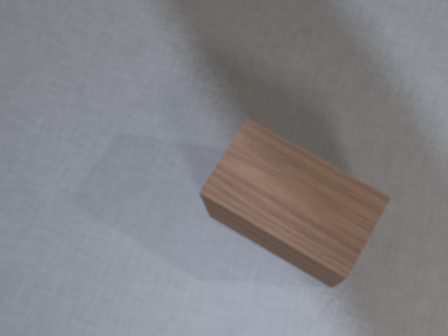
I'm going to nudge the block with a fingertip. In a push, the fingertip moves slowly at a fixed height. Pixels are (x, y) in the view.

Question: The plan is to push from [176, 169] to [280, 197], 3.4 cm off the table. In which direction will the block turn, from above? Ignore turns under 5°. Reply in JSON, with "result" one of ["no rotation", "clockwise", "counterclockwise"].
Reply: {"result": "no rotation"}
